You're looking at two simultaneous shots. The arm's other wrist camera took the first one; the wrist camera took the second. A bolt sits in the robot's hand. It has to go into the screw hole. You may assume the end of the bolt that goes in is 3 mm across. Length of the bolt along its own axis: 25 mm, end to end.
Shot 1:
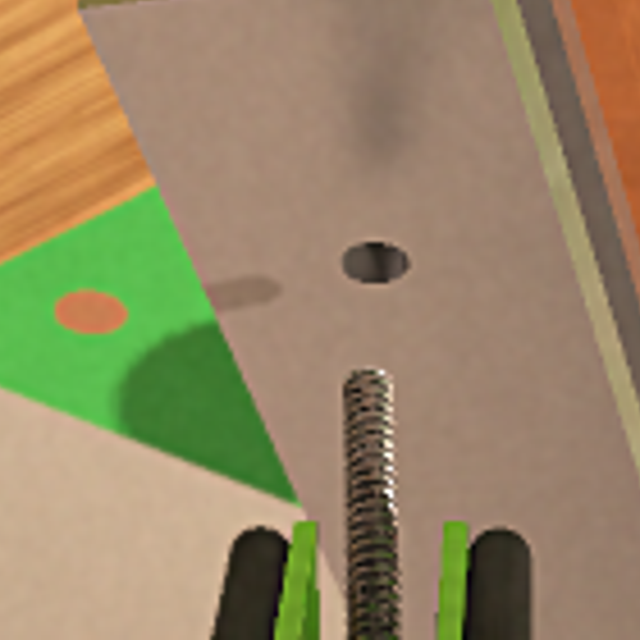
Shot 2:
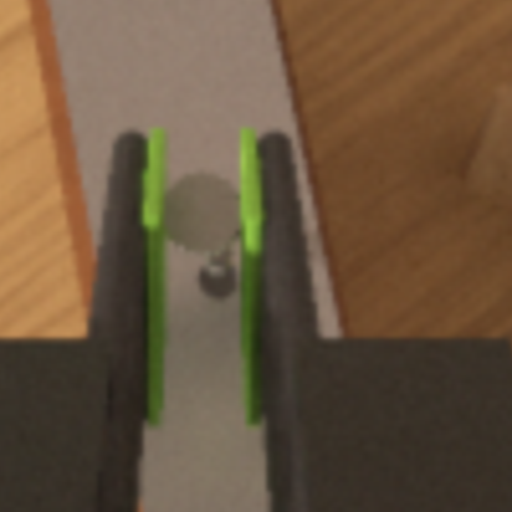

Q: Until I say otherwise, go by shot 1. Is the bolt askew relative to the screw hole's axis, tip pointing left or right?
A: Left

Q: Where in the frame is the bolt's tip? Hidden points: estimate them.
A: (368, 380)

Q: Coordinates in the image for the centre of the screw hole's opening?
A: (374, 263)

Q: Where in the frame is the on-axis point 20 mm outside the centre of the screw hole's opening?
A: (363, 590)

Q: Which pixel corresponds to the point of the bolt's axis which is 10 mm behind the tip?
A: (371, 543)

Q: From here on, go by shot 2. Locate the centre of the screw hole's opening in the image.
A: (218, 278)

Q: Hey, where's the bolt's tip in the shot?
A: (219, 260)

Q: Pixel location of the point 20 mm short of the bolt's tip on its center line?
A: (205, 222)

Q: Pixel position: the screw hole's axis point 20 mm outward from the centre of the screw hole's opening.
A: (216, 233)

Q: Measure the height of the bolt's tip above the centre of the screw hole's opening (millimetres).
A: 7.6 mm

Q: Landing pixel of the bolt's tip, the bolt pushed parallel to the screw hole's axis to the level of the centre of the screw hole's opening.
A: (220, 276)

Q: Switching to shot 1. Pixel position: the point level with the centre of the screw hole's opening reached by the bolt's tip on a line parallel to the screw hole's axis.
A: (372, 265)
